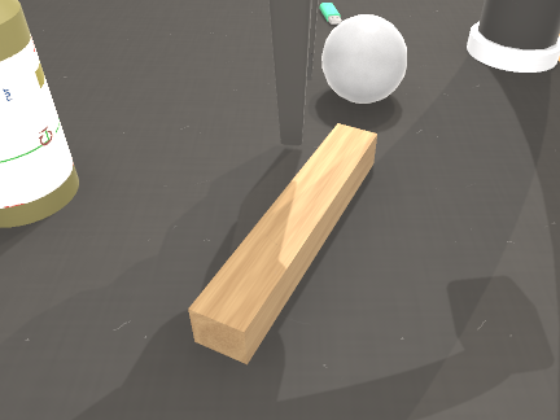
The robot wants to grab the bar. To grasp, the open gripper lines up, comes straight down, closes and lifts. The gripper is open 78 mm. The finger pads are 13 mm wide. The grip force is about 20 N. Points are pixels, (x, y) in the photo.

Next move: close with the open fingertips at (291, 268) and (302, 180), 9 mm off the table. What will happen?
A finger hits the bar on the way in.
